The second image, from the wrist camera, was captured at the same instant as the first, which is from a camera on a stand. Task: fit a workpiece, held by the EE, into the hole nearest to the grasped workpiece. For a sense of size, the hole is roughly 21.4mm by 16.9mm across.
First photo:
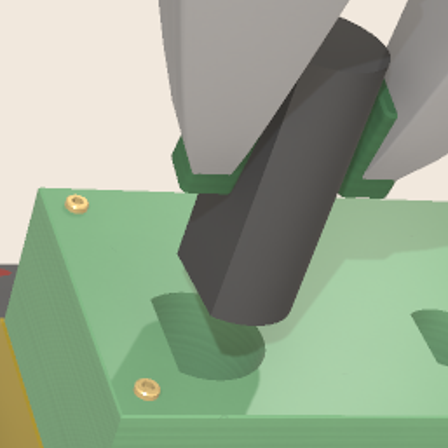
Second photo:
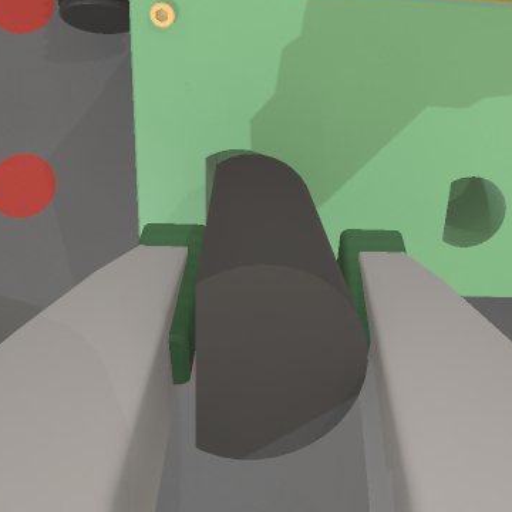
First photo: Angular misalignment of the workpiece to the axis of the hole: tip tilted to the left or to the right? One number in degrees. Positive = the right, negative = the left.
-1

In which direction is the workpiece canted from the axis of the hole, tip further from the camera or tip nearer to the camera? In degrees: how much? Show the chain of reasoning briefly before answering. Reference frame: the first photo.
Tip at (227, 286)
30 mm back along its center line: (289, 123)
If it were straight, that would be at (282, 132)
The difference has a component of 11.6 px further from the camera
At about 3.46 px/mm, that's 11.6 / 3.46 = 3.4 mm
Its rear end leans asin(3.4 / 30) = 7° that way, so its tip points nearer to the camera
So: Nearer, 7°

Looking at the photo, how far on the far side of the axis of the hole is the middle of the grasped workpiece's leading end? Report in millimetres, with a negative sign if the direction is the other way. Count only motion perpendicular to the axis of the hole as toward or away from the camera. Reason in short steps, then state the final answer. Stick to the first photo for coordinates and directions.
The first photo: tip at (227, 286), hole at (200, 335)
The second photo: tip at (251, 213), hole at (239, 203)
Let g be the gap along the axis, d the offset away from the first photo's camera, and s the offset to the right in the first photo
s ≈ 1.5 mm
In the first photo it looks 8.7 mm out along the axis: 0.79 g + 0.61 d = 8.7
In the second photo it looks 1.3 mm out along the axis: 0.4 g - 0.86 d + 0.31 s = 1.3
Solving: g = 8.7 mm, d = 3.1 mm
So: +3.1
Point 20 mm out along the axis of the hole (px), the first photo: (234, 238)
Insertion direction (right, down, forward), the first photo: [-0.18, 0.76, 0.63]
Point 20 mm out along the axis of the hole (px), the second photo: (228, 255)
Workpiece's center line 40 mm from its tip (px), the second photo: (258, 340)
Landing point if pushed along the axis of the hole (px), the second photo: (254, 194)
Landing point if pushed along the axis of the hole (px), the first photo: (213, 327)

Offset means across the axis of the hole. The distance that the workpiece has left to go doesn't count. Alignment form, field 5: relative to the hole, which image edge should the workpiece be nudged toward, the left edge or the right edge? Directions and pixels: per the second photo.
Left edge
